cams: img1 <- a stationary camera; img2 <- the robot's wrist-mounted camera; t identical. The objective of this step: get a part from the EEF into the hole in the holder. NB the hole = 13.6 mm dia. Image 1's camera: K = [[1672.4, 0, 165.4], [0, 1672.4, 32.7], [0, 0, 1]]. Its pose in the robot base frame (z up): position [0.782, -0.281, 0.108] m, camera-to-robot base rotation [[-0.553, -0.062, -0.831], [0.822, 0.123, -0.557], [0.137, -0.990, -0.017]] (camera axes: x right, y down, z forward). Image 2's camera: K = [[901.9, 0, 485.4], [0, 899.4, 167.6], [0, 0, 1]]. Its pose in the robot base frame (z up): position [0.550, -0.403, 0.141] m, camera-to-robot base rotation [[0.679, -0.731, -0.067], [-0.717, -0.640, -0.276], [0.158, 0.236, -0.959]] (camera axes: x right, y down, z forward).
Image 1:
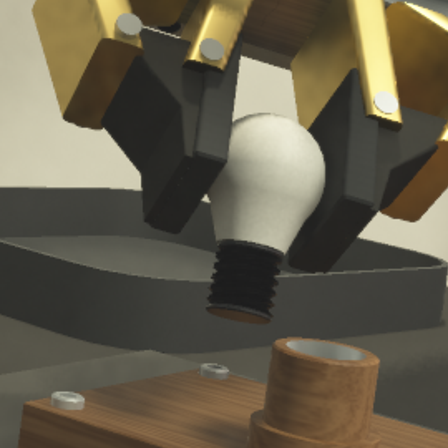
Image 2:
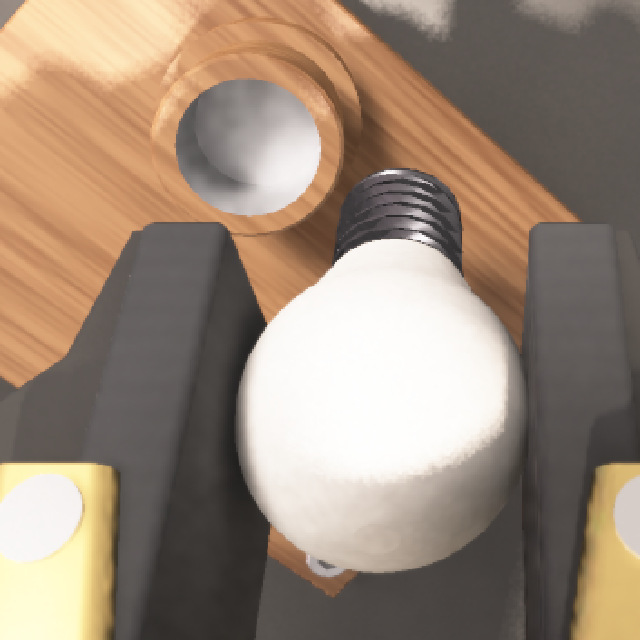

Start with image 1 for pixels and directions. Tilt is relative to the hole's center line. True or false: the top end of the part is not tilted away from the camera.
False
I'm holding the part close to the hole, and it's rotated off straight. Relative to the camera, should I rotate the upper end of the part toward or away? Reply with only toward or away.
toward
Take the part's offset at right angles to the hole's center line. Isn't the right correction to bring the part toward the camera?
Yes
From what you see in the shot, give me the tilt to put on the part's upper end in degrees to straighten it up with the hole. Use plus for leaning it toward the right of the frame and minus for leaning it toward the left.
-2°
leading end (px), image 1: (238, 316)
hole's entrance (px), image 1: (326, 350)
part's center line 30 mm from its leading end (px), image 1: (268, 149)
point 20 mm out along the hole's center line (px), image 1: (342, 233)
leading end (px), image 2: (401, 216)
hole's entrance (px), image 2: (248, 148)
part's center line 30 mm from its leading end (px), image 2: (382, 462)
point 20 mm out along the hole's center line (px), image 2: (223, 205)
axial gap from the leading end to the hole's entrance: 2.8 mm
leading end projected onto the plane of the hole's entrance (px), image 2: (399, 208)
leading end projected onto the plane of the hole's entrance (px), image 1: (235, 333)
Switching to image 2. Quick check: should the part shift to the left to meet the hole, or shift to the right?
It should shift to the left.
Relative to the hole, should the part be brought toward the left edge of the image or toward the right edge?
It should be brought toward the left edge.
